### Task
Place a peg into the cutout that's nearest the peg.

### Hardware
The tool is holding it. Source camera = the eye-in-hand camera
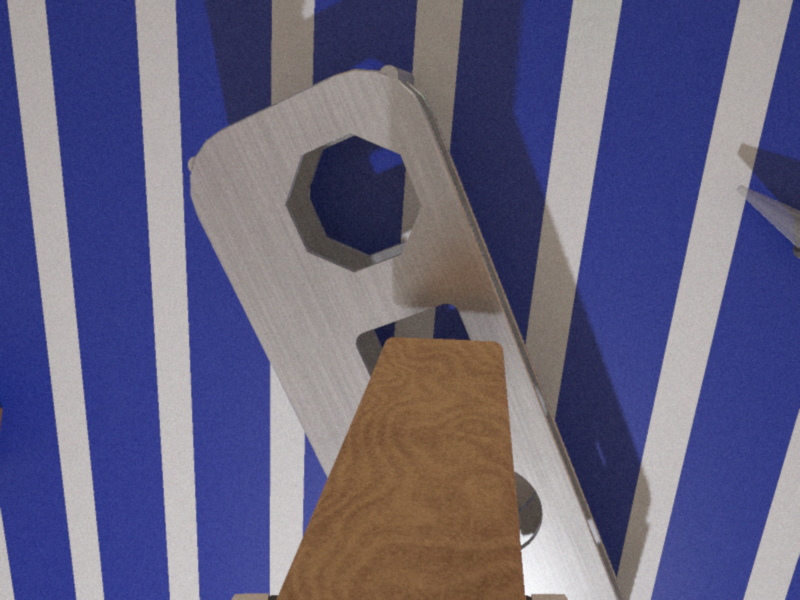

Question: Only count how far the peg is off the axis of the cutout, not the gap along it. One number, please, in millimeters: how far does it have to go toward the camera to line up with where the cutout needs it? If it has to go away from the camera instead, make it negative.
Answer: -3.3 mm

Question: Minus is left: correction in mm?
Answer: -6.7 mm

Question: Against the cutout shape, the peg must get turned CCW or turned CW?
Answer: CCW

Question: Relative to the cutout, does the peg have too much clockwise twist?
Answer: Yes.
